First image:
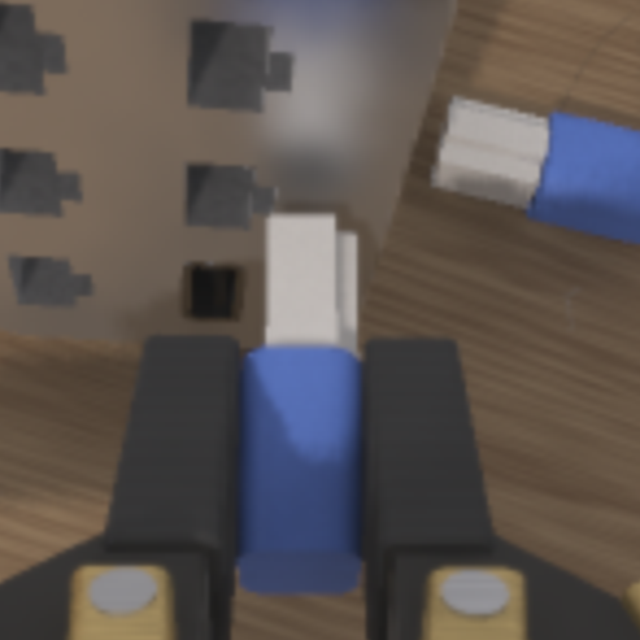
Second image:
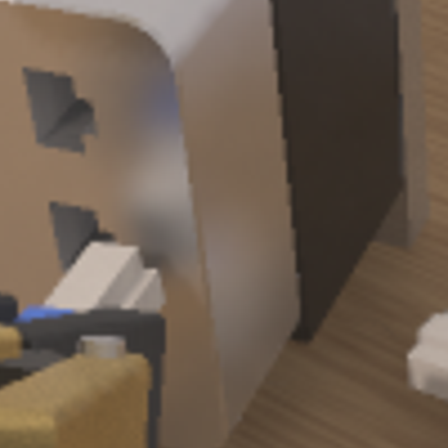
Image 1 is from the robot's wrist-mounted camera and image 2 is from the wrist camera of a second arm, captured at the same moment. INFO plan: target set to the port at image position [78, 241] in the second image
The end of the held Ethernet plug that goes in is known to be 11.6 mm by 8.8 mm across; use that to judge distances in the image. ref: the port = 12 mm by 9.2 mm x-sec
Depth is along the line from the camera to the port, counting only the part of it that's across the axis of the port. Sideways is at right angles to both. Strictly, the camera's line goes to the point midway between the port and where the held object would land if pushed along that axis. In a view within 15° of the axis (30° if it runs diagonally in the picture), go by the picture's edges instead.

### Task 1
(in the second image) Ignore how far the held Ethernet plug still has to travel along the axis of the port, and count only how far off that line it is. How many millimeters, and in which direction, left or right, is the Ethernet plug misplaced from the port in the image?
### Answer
7.8 mm, right
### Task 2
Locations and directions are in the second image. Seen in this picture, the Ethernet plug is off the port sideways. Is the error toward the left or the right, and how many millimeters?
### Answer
Toward the right, 7.8 mm
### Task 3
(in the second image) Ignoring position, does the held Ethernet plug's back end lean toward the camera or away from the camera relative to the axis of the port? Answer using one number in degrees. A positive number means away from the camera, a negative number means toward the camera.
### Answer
-1
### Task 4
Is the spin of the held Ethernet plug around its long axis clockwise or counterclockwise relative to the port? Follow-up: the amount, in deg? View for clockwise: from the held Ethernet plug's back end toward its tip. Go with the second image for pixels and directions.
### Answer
5° counterclockwise
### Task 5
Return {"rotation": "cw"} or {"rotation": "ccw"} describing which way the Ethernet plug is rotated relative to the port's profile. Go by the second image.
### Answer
{"rotation": "ccw"}
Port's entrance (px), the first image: (219, 197)
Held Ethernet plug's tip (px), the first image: (302, 244)
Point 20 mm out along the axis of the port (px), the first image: (210, 376)
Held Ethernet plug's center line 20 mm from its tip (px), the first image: (300, 423)
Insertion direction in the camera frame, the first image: [0.01, -0.93, 0.36]
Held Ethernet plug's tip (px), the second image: (124, 279)
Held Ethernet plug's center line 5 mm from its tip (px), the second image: (107, 303)
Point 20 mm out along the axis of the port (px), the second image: (3, 337)
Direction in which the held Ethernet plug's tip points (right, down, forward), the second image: [0.32, -0.58, 0.75]
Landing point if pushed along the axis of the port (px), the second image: (138, 260)
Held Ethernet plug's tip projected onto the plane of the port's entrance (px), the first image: (302, 209)
